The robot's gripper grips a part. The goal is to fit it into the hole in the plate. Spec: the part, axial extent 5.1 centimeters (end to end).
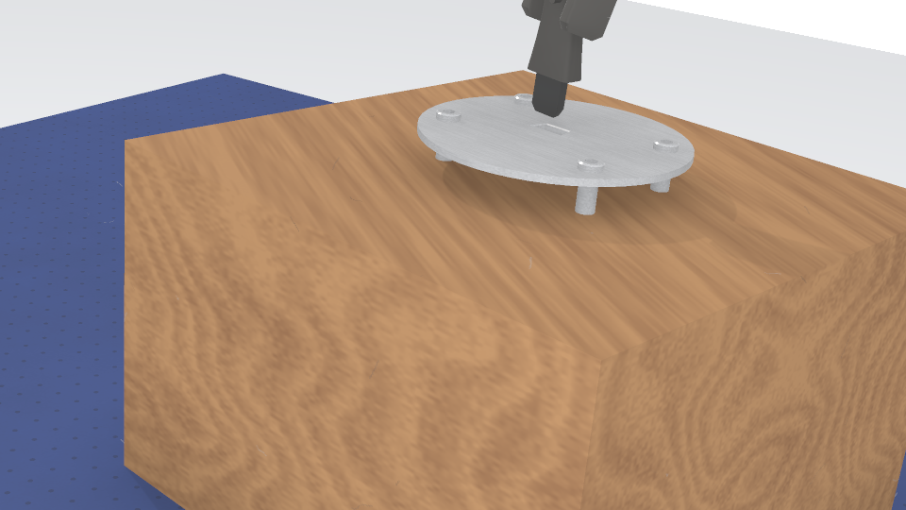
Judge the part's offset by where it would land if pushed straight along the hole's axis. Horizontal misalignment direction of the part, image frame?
left

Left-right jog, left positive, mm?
-1.7 mm

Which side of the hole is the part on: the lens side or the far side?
the far side

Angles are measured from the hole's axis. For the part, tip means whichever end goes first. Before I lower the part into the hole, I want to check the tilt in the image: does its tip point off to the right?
No
